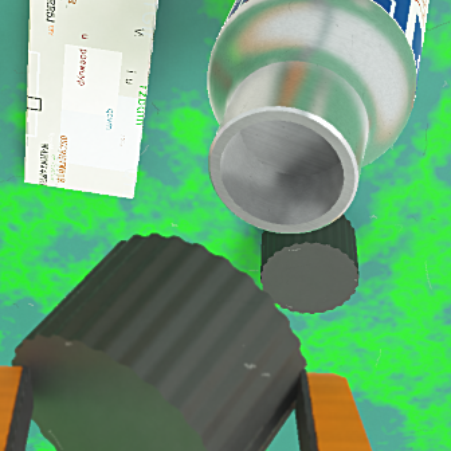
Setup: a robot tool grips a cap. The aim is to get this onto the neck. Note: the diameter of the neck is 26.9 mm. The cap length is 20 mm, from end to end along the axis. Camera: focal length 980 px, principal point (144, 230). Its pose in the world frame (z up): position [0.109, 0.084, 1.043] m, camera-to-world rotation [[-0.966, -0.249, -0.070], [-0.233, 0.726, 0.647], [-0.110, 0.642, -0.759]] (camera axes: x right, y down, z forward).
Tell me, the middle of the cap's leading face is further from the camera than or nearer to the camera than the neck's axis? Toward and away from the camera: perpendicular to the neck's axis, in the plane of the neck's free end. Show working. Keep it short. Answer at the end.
Leading end at (200, 329), neck at (281, 174)
Gap along the axis ≈ 49.6 mm
Pushed straight on, it lands at (267, 139)
Its miss has a component of 29.6 px nearer to the camera
Scale that way ≈ 4.77 px/mm
Offset = 29.6 / 4.77 = 6.2 mm
Answer: Nearer
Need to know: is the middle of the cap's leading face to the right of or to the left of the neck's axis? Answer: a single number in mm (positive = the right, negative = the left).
-4.2
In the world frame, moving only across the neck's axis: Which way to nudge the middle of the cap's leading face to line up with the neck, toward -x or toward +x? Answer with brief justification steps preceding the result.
Move to the right ≈ 4.2 mm, along [-0.98, -0.06, 0.17]
Move further from the camera ≈ 6.2 mm, along [-0.06, 1.00, 0.01]
x: 4.2 × -0.98 + 6.2 × -0.06 = -4.5 mm
Answer: -x
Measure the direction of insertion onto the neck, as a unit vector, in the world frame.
[-0.17, 0.00, -0.98]
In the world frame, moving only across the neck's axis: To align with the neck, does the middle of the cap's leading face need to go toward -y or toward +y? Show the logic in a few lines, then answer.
Move to the right ≈ 4.2 mm, along [-0.98, -0.06, 0.17]
Move further from the camera ≈ 6.2 mm, along [-0.06, 1.00, 0.01]
y: 4.2 × -0.06 + 6.2 × 1.0 = 5.9 mm
Answer: +y
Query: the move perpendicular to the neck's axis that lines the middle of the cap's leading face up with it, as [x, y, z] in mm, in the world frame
[-4.5, 5.9, 0.8]
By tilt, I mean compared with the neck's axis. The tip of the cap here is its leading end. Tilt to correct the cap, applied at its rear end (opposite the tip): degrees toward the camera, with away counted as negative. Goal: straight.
10°
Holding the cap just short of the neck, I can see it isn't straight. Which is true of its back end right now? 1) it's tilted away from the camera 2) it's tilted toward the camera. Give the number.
1
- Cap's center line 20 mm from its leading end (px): (113, 434)
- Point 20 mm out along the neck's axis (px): (259, 242)
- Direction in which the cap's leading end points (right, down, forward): [0.57, -0.59, 0.58]
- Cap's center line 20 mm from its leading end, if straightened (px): (161, 440)
